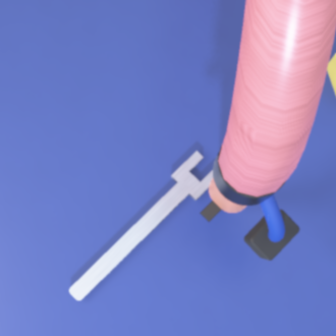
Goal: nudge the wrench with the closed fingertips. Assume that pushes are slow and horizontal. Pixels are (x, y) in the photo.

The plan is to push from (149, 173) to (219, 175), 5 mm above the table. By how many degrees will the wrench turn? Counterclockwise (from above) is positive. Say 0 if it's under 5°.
-17
